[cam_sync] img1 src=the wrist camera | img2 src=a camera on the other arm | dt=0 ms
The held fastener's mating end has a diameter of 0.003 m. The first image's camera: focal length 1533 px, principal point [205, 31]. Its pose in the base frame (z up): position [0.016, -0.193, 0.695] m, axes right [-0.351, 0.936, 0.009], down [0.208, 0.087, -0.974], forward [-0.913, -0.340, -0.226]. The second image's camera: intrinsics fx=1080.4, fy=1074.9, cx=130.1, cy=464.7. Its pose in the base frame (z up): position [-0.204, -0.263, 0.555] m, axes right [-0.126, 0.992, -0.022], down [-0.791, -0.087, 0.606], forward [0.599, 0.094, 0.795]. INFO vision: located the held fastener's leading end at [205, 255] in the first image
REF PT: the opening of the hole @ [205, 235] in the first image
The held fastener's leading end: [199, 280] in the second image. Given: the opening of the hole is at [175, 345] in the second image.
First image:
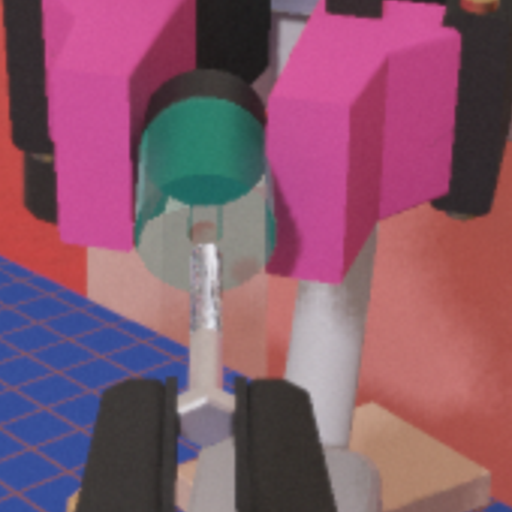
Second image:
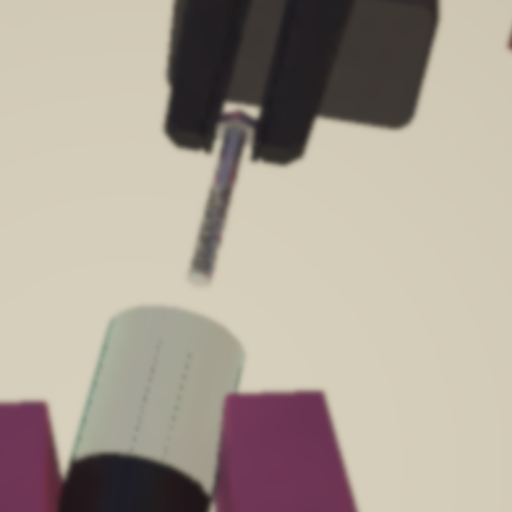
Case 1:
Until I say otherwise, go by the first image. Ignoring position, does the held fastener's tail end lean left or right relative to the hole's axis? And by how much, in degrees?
0°
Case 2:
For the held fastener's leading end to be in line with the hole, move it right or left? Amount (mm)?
0 mm
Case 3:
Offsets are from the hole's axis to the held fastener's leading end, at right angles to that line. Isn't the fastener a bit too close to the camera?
Yes
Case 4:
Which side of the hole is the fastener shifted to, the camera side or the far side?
The camera side, 6 mm.
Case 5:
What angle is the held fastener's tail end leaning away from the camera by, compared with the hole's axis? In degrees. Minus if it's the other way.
0
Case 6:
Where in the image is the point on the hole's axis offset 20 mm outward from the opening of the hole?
[204, 355]
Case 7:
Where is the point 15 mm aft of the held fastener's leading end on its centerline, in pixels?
[205, 354]
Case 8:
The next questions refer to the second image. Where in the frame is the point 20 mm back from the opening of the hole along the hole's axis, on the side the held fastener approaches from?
[213, 197]
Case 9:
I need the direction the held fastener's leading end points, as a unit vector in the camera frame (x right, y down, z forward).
[-0.23, 0.89, -0.39]
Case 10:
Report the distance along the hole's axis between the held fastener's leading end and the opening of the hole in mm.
13 mm
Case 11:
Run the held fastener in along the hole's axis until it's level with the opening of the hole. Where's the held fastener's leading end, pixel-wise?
[175, 374]
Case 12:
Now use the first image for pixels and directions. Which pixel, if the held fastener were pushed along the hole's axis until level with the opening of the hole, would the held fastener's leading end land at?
[205, 184]
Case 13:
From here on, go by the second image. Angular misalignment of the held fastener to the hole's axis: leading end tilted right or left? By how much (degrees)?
0°
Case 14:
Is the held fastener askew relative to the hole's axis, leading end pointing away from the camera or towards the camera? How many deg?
0°
